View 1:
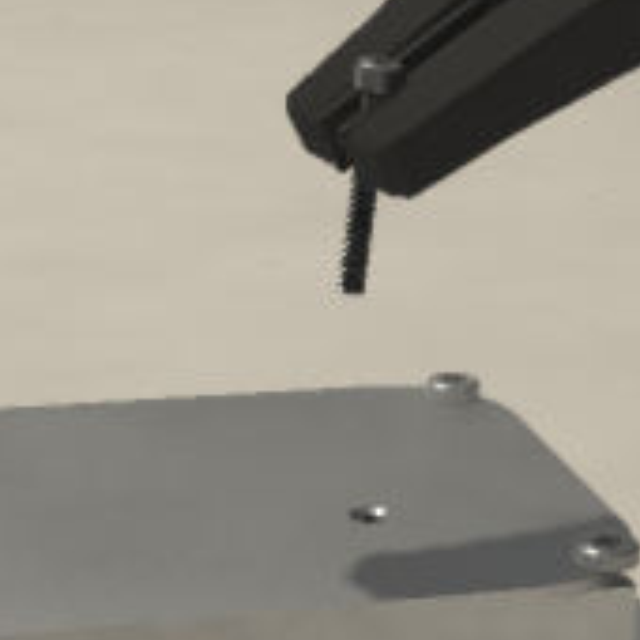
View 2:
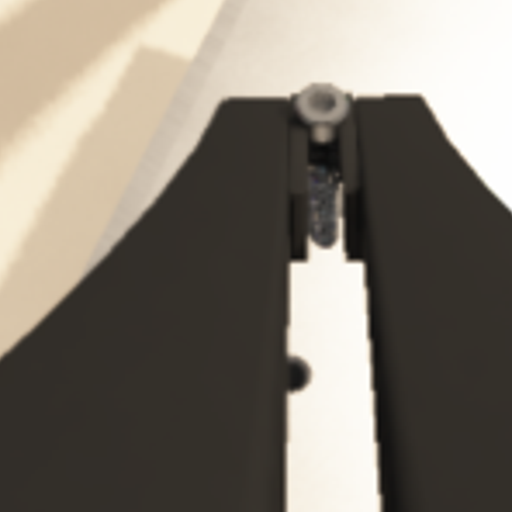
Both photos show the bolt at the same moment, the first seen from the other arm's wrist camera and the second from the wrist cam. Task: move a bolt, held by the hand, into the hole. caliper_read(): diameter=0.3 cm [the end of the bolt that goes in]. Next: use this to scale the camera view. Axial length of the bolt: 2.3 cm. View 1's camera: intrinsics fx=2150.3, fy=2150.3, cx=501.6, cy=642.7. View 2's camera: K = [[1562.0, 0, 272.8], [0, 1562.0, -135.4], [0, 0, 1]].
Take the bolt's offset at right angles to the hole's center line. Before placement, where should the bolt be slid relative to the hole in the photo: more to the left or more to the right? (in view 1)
It should be slid more to the right.
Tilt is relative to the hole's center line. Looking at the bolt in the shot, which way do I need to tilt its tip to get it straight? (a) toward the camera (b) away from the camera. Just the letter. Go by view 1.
a
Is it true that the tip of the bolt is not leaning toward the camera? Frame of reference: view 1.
Yes
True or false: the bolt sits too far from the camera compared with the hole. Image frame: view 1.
True
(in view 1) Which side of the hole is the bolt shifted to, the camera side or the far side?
The far side, 0.7 mm.
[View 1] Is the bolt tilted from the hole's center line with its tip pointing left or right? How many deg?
Left, 7°
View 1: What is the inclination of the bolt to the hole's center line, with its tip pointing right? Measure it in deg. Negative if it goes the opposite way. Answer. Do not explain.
-7
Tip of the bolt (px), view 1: [350, 291]
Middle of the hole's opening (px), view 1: [368, 514]
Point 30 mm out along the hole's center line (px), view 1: [370, 234]
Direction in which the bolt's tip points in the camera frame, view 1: [-0.16, 0.89, 0.43]
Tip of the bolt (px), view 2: [325, 236]
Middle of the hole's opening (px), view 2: [291, 373]
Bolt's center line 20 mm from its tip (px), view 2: [322, 123]
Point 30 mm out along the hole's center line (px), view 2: [313, 211]
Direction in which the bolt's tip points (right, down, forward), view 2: [0.04, 0.68, 0.73]
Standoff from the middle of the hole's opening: 23.9 mm
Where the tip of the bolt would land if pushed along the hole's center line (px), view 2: [306, 363]
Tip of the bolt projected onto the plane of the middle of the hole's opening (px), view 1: [349, 512]
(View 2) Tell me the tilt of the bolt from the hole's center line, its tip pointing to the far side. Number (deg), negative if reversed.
5
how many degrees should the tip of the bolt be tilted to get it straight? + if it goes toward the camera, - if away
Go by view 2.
+5°
